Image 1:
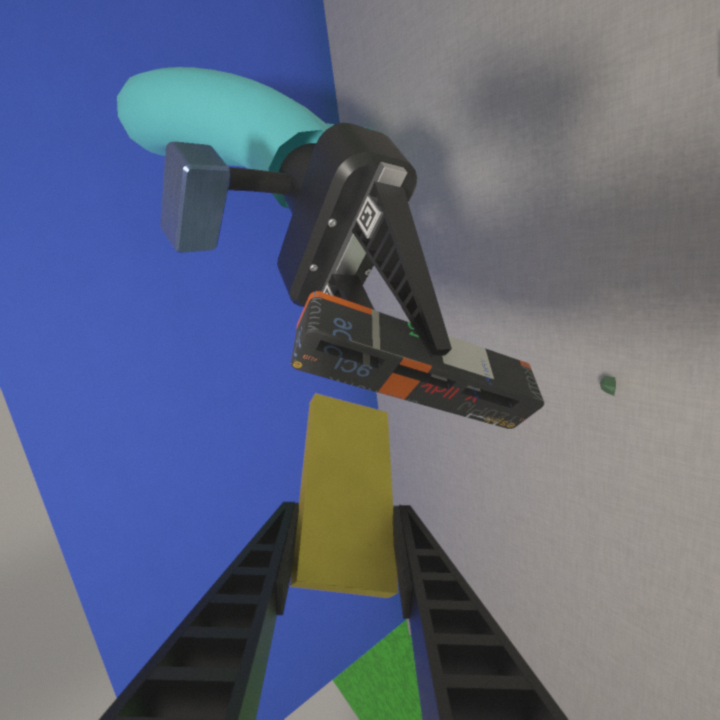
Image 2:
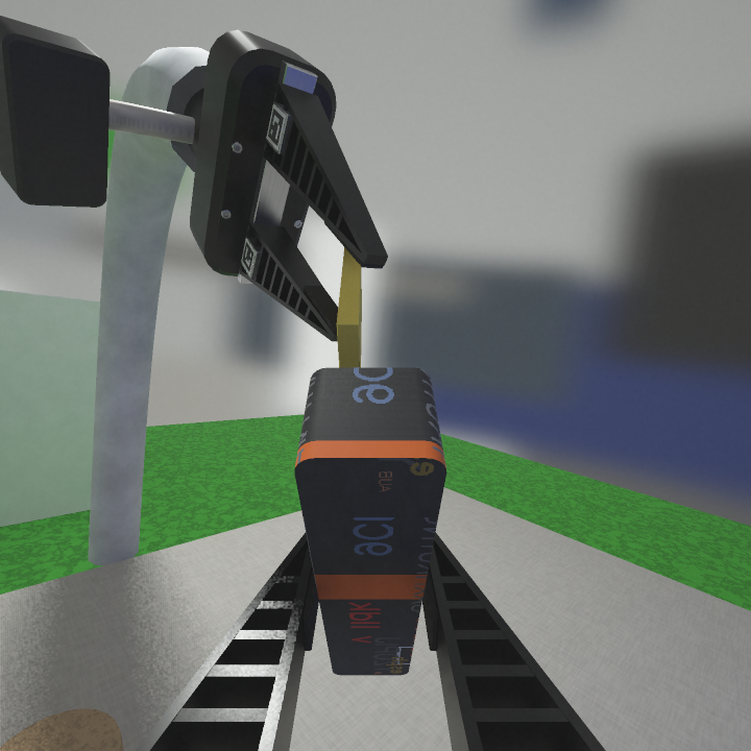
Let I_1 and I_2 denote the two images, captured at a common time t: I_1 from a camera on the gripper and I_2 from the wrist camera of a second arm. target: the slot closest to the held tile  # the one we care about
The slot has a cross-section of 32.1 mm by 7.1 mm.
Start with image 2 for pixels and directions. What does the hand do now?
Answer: It's lined up and straight, so slide it straight in.

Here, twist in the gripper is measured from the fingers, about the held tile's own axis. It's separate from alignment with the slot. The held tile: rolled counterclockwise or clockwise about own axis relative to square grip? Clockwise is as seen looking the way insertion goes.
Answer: clockwise
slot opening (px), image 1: (350, 354)
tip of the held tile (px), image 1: (349, 407)
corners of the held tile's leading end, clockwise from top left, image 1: (315, 392), (387, 411), (380, 420), (309, 402)
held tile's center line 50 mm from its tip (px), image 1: (346, 533)
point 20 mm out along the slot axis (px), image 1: (349, 389)
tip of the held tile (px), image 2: (349, 365)
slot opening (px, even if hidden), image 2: (345, 433)
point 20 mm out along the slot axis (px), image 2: (348, 384)
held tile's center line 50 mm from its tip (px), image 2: (353, 292)
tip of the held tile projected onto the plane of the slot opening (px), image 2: (345, 433)
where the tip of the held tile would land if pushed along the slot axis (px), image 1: (350, 354)

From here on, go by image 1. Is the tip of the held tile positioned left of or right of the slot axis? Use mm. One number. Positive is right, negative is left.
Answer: 0
